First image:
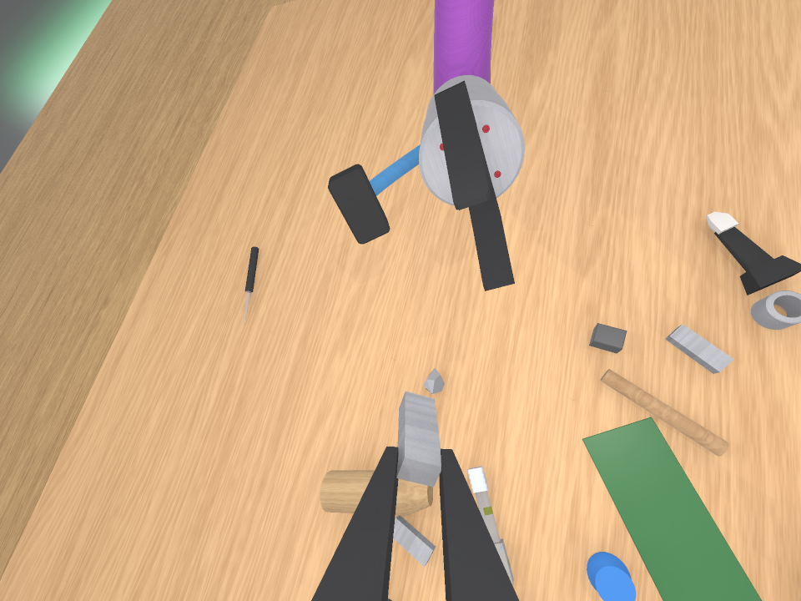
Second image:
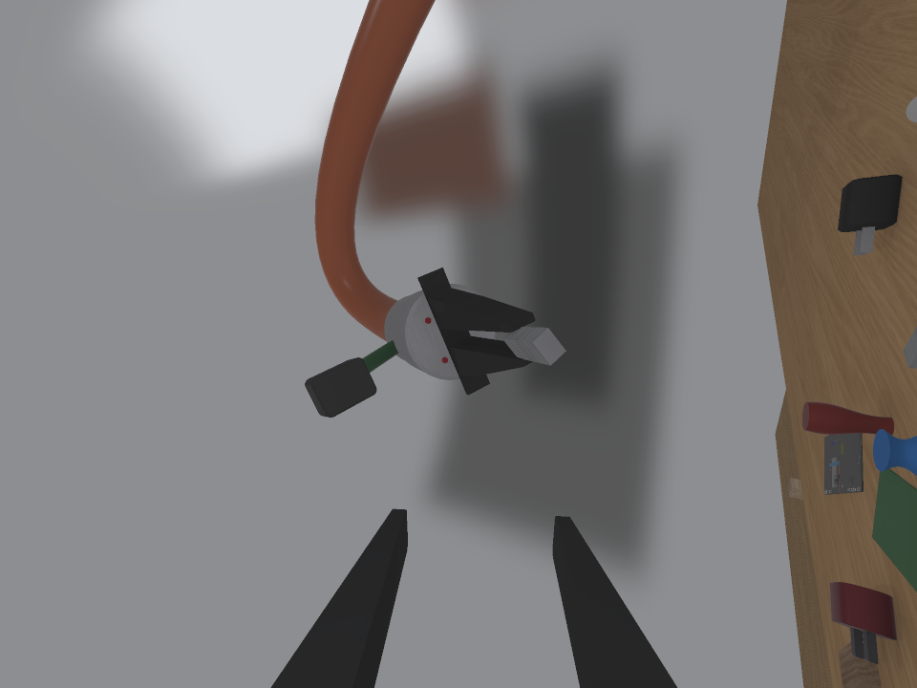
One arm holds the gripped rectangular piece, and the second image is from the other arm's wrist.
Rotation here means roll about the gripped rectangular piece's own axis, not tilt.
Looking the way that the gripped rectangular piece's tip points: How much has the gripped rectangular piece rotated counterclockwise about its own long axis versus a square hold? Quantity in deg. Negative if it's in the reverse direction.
-17
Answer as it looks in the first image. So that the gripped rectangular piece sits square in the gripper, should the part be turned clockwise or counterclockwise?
counterclockwise
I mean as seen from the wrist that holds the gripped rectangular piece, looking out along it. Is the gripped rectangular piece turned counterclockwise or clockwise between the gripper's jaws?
clockwise
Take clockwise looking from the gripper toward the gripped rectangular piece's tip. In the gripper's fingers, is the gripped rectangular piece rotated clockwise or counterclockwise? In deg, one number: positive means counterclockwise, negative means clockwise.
-17
